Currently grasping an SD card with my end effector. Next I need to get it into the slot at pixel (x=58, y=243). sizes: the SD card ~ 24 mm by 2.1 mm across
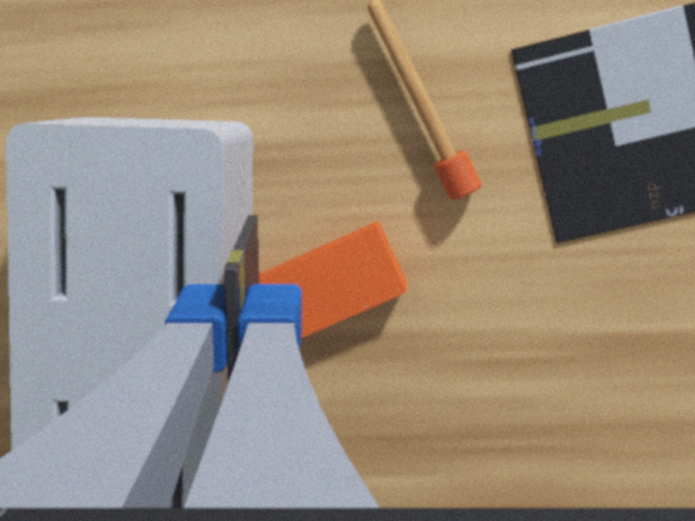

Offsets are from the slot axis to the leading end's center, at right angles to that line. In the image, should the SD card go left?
Yes

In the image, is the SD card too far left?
No

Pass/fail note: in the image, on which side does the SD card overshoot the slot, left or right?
Right

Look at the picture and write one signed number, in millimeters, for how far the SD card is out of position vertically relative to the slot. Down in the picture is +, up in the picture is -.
+4 mm

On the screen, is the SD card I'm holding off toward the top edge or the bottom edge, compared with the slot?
bottom

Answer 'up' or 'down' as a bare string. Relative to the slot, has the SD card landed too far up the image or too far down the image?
down

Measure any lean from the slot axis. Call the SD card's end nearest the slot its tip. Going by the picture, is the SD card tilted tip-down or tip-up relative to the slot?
tip-up

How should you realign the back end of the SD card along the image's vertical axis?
Tilt it up

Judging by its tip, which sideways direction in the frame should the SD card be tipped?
Right
